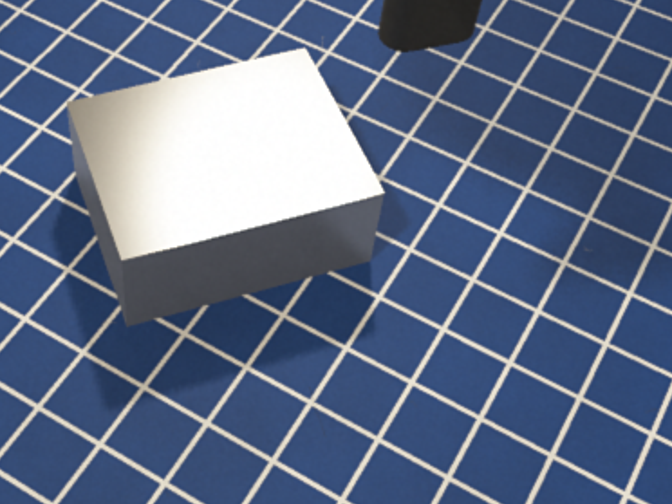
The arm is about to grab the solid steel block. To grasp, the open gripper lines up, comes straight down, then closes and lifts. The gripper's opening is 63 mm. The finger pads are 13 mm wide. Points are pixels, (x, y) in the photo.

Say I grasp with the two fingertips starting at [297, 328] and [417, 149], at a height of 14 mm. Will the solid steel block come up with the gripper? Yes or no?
No
